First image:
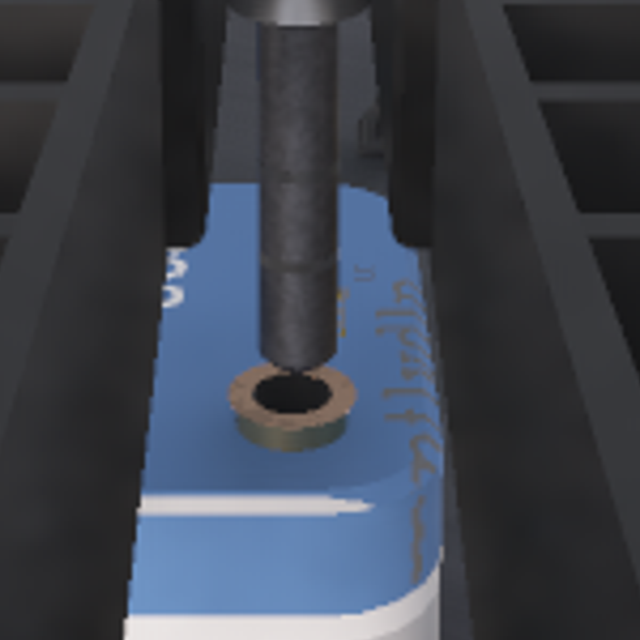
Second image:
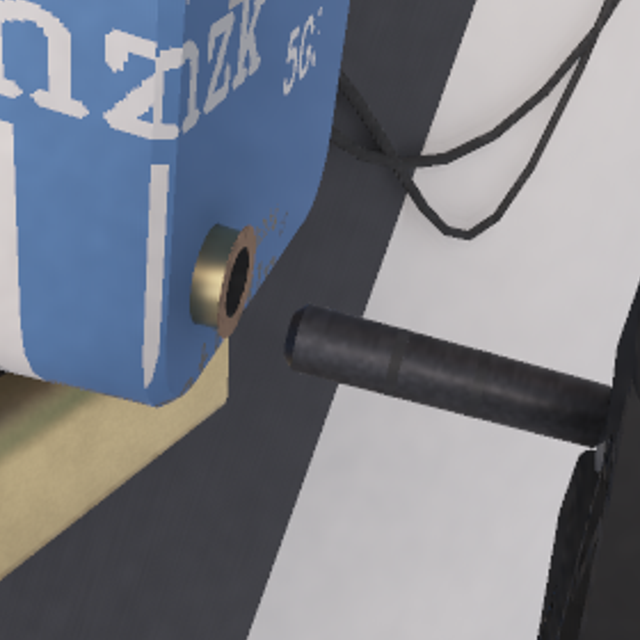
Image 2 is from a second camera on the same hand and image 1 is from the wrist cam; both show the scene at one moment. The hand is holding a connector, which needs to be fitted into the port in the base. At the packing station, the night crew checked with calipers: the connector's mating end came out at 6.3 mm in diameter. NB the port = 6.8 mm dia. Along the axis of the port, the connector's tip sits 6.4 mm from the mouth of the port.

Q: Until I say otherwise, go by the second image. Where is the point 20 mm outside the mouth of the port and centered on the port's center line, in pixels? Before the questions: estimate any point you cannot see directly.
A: (451, 341)
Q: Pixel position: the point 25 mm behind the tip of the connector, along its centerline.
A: (560, 406)
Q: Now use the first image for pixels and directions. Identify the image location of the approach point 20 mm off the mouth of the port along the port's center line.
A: (292, 173)
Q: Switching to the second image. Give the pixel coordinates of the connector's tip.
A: (291, 334)
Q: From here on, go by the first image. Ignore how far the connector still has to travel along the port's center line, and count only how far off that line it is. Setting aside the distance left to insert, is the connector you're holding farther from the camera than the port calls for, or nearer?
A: Nearer
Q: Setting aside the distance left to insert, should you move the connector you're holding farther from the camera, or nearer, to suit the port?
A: Farther
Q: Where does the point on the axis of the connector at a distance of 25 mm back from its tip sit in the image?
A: (298, 64)
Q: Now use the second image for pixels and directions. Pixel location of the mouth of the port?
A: (237, 282)
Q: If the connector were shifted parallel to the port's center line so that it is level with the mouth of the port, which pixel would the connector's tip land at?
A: (216, 314)
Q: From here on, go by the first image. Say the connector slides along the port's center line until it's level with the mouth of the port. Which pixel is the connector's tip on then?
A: (297, 429)
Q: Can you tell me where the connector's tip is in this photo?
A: (298, 358)
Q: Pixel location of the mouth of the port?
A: (292, 393)
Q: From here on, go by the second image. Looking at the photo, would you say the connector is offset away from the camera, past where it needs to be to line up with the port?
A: No
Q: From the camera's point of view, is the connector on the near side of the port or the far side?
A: The near side.
